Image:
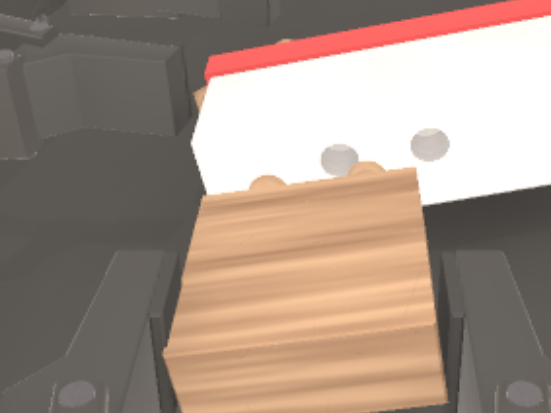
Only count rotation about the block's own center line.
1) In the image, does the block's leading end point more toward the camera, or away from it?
Away
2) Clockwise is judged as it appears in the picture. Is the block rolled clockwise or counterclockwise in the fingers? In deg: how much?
9° counterclockwise
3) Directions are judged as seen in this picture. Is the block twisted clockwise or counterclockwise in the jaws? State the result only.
Counterclockwise
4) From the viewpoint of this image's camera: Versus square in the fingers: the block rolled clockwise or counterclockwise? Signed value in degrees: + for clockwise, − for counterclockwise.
-9
